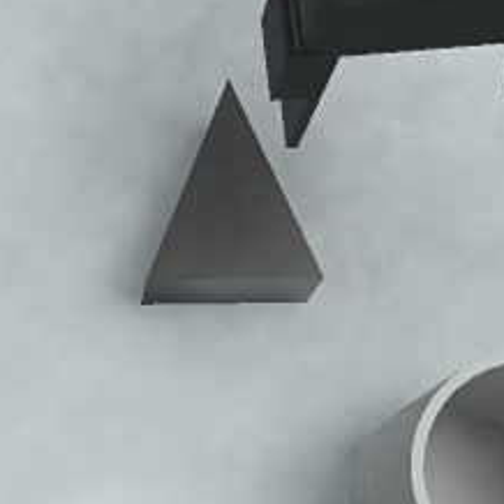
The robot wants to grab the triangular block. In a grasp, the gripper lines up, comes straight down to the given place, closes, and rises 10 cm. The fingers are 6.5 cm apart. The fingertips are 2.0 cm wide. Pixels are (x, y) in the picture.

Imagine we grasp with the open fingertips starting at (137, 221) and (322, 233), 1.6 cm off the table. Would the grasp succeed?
Yes
